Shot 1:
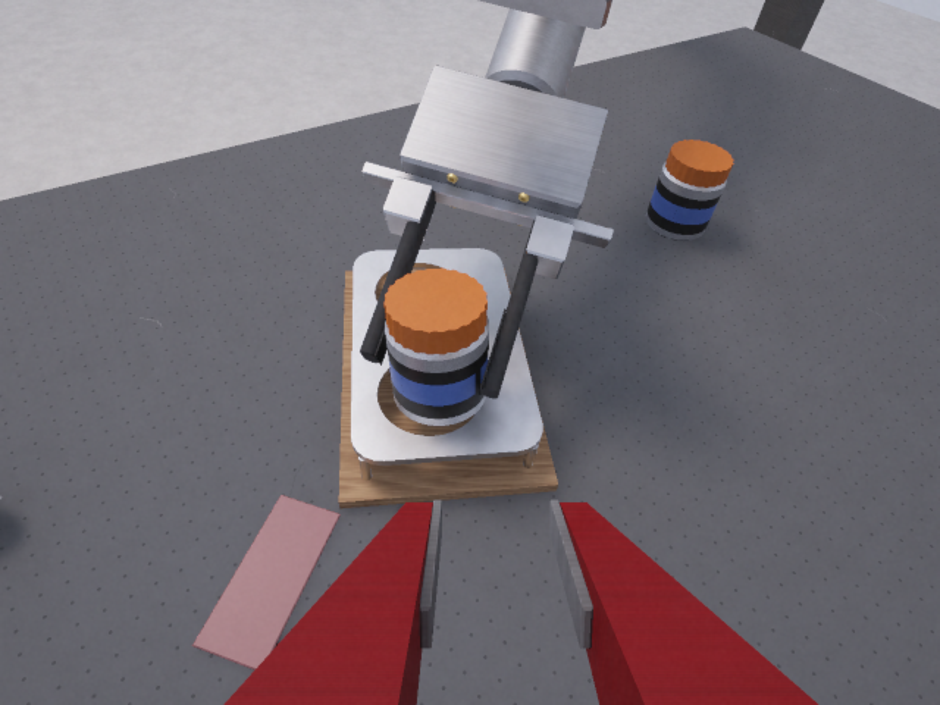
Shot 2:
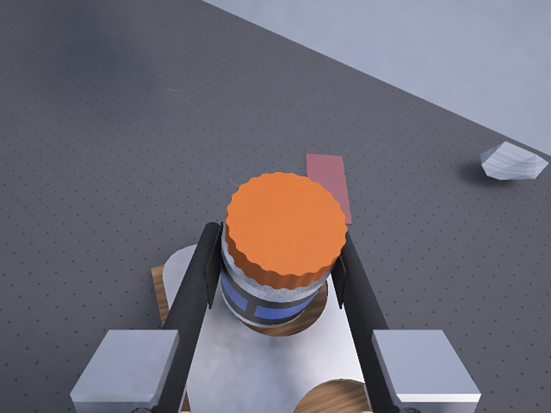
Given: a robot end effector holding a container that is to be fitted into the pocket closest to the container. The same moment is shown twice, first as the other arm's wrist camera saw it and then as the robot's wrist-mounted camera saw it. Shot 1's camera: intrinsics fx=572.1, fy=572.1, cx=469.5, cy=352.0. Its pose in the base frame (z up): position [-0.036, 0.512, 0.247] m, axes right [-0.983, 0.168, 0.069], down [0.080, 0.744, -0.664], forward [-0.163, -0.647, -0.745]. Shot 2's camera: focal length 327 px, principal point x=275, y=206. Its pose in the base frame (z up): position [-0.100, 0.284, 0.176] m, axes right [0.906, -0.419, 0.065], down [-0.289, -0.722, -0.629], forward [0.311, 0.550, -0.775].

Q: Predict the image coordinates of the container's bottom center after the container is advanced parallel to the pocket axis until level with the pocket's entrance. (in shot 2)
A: x=266, y=284

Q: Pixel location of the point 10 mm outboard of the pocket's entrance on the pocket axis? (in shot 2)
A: x=279, y=274

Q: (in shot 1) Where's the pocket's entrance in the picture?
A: x=429, y=392

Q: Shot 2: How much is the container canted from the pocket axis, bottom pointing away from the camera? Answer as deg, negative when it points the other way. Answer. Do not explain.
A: +3

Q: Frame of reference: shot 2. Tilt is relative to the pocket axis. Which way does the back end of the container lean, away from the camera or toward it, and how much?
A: Toward the camera, 3 degrees.

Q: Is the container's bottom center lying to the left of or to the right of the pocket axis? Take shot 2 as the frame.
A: left

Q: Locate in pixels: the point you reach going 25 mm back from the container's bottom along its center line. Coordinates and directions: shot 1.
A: x=438, y=354

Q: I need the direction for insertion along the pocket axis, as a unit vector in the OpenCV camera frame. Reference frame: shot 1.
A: [-0.07, 0.66, 0.74]

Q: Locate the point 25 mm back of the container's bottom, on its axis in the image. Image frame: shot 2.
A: x=274, y=259

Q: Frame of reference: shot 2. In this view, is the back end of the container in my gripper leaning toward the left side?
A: No

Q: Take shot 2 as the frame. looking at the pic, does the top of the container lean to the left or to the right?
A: right

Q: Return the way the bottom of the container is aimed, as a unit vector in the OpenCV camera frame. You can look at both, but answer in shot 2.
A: [-0.15, 0.57, 0.81]

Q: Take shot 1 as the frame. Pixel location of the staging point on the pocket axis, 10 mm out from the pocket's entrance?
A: x=429, y=379

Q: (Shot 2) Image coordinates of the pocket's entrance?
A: x=277, y=284

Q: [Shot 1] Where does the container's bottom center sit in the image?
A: x=440, y=392

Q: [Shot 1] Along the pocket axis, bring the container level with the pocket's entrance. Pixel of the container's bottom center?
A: x=440, y=395

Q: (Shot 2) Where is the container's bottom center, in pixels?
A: x=266, y=281

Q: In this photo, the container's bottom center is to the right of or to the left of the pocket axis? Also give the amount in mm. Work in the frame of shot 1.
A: right, 5.3 mm

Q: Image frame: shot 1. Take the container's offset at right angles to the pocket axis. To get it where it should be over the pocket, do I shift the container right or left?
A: left
